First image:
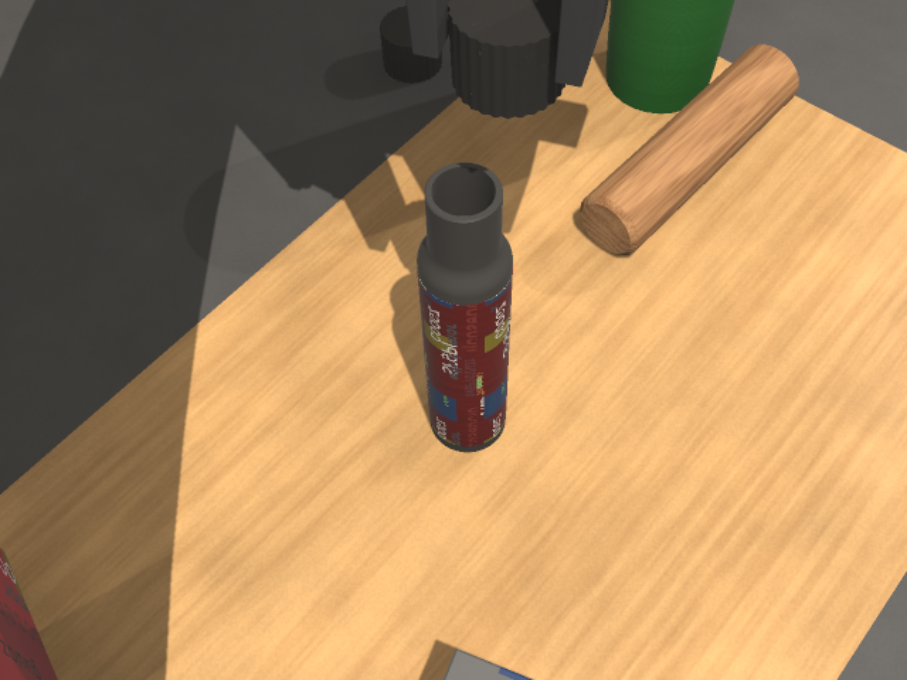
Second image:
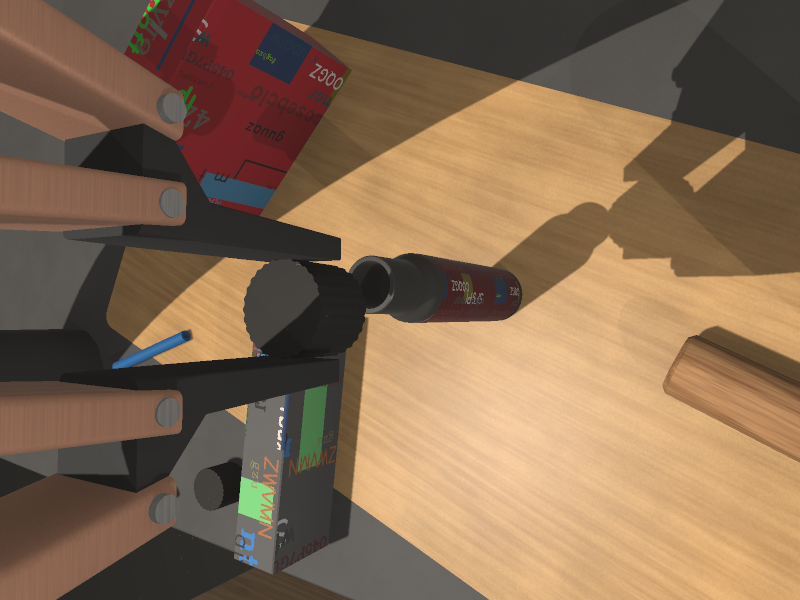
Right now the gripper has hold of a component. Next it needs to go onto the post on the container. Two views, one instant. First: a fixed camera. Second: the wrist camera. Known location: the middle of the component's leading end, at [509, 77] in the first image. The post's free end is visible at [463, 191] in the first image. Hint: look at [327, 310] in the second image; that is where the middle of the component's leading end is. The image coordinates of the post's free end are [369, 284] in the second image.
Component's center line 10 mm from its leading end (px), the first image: [509, 37]
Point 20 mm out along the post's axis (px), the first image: [462, 127]
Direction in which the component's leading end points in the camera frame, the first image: [0.04, 0.54, 0.84]
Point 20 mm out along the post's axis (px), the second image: [329, 281]
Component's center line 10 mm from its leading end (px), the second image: [302, 309]
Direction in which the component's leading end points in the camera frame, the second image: [0.50, 0.04, 0.87]
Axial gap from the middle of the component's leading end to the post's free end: 29.8 mm
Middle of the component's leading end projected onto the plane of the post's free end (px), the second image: [388, 311]
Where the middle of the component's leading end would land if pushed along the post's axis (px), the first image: [505, 176]
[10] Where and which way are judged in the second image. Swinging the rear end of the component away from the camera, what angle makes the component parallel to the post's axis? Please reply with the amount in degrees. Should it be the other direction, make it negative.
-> 0
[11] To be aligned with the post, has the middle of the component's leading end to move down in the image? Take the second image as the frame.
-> No
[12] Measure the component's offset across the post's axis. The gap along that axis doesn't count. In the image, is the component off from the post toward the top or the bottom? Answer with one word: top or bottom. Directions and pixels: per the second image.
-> bottom
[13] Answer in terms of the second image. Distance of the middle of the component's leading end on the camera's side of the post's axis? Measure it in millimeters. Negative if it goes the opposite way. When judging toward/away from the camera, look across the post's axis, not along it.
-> 7.0
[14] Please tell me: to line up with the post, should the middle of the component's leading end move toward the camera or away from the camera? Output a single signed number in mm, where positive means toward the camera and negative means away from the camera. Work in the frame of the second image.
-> -7.0
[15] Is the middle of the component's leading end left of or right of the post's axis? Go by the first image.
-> Right
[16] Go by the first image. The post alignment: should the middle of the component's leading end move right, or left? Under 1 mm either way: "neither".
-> Left
